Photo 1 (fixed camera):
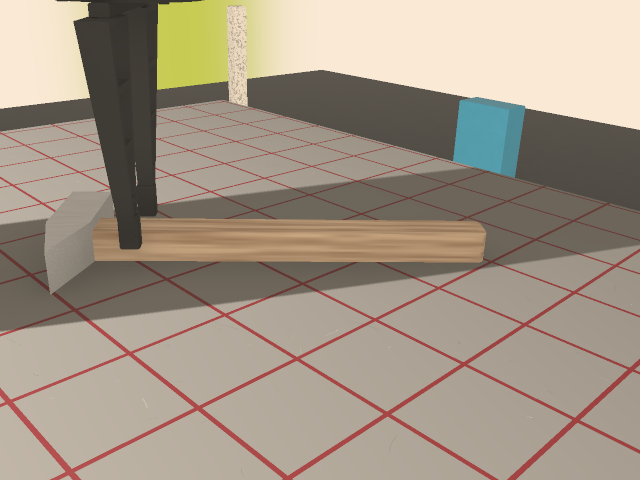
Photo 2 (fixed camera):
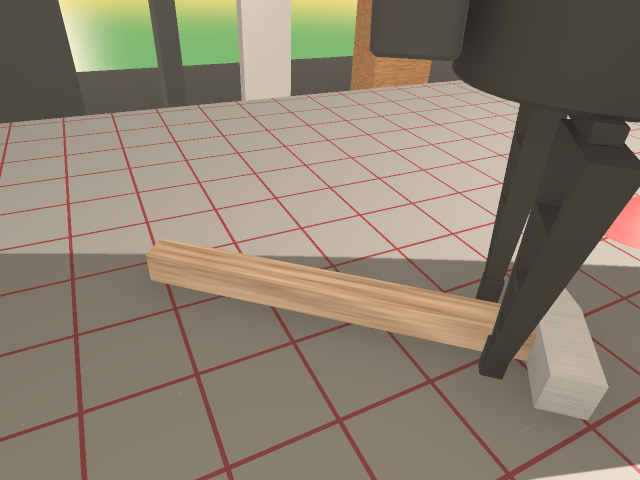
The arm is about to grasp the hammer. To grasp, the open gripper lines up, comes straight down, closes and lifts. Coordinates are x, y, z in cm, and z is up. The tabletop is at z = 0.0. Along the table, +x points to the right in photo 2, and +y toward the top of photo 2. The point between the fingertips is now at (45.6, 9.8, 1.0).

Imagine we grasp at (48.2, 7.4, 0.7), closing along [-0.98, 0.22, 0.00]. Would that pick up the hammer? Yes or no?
Yes
